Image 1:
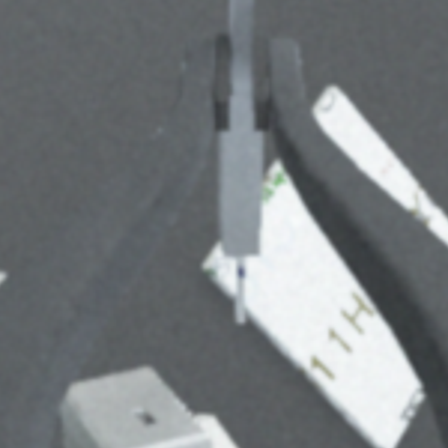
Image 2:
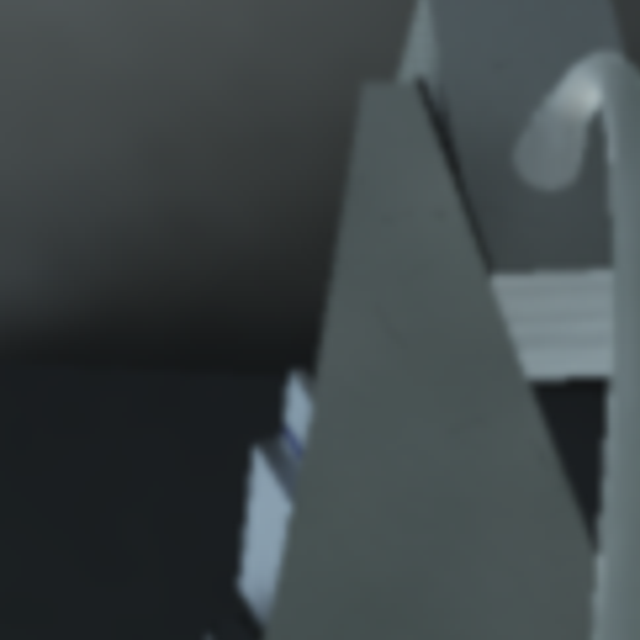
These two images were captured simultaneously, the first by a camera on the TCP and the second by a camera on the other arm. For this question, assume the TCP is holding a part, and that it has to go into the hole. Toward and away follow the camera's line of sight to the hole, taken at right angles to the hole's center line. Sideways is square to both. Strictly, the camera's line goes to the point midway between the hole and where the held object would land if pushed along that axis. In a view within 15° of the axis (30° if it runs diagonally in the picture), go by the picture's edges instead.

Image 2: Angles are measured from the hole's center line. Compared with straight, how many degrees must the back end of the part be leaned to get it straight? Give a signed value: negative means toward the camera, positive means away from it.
+9°
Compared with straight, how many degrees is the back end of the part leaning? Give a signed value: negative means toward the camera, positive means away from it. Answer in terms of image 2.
-9°
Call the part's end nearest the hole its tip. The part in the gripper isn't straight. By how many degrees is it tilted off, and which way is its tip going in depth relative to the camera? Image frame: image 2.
9°, tip away from the camera
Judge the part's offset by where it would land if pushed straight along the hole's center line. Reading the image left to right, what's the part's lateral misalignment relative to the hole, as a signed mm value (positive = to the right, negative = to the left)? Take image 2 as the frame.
-11 mm
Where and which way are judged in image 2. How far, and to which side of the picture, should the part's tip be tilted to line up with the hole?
5° to the right
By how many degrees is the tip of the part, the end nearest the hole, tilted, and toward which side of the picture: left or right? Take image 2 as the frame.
5° to the left
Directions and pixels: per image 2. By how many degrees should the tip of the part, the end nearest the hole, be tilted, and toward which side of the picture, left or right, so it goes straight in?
5° to the right
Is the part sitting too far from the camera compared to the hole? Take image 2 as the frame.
No
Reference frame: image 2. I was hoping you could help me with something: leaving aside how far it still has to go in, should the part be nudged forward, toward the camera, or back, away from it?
back
